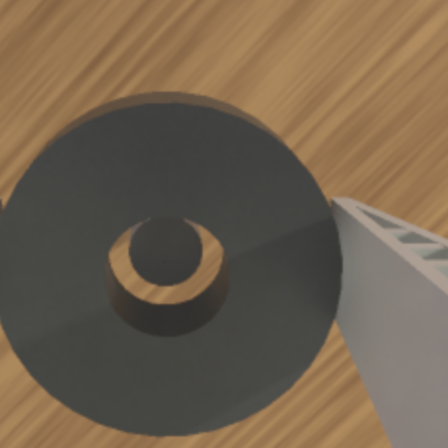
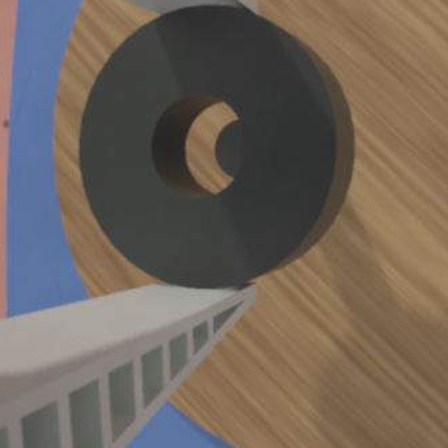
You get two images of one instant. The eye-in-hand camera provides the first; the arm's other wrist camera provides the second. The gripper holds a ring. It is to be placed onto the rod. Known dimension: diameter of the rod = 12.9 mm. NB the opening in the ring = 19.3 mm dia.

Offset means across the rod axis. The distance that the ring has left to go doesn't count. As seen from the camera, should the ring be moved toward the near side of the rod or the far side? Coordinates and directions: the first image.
far

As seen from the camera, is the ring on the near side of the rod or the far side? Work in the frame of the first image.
near
